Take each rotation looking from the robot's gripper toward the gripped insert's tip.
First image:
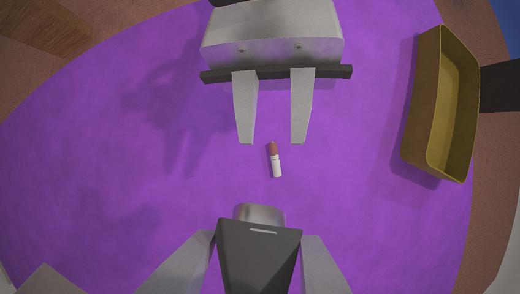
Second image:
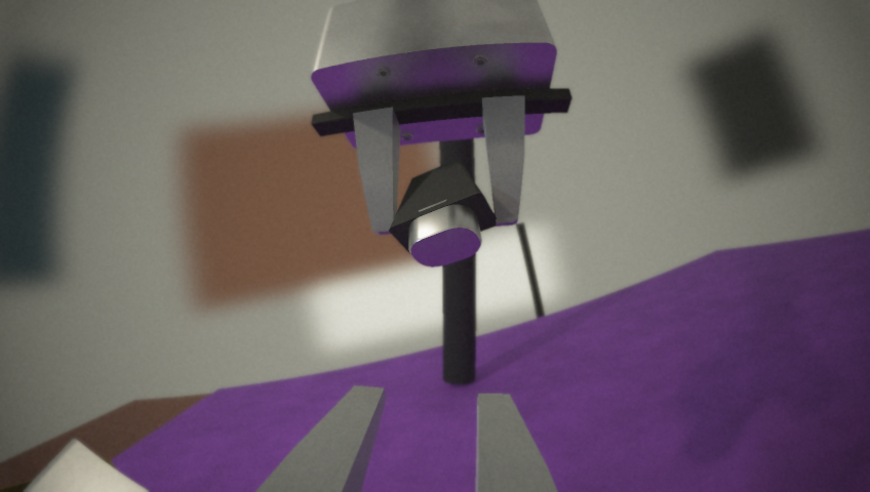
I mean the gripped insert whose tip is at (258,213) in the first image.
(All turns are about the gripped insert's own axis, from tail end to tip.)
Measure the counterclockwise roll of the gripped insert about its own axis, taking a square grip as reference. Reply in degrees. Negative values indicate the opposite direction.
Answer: -19
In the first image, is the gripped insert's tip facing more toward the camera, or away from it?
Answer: away
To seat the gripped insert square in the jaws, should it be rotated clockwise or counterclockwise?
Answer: counterclockwise
